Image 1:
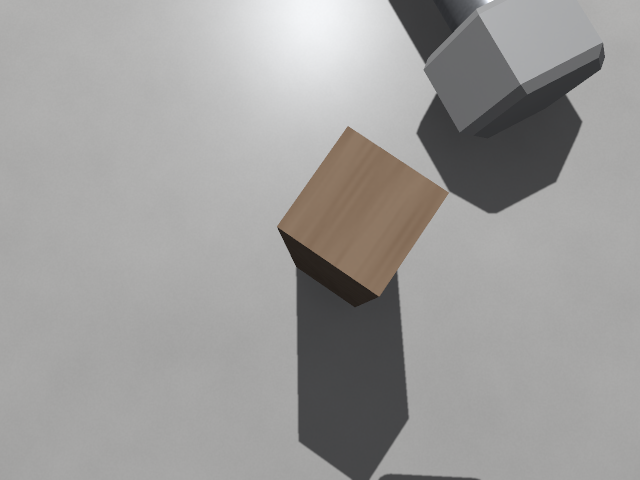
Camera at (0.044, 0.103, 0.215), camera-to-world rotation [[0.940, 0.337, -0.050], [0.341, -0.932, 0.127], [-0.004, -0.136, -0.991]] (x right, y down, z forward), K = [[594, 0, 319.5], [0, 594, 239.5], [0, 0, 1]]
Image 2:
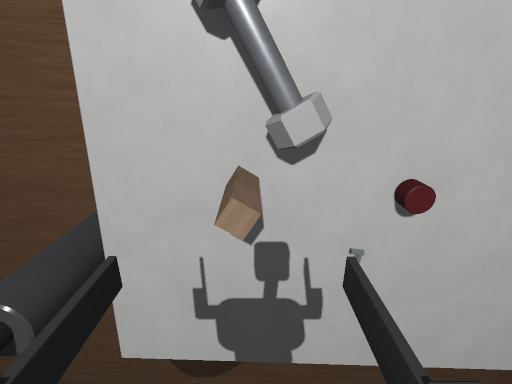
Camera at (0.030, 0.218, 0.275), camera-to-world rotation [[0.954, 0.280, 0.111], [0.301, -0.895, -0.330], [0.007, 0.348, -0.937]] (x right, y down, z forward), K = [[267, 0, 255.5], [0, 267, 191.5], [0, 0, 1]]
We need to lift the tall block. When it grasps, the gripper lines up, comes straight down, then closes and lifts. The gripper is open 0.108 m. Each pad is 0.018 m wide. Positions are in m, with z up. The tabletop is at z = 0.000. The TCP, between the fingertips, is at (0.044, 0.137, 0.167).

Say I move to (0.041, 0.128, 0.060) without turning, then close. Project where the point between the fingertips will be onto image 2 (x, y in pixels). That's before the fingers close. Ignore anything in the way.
(236, 201)

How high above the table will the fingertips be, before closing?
0.060 m

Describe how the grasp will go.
It's held firmly, and lifts cleanly.

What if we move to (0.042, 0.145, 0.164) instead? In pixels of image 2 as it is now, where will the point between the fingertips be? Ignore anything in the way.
(232, 253)

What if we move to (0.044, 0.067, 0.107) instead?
(213, 294)

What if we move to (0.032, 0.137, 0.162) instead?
(210, 259)

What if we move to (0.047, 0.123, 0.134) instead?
(235, 257)

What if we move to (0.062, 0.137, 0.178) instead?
(268, 295)

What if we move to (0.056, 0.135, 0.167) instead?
(254, 279)

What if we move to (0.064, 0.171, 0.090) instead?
(280, 173)

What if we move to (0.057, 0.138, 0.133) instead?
(258, 240)
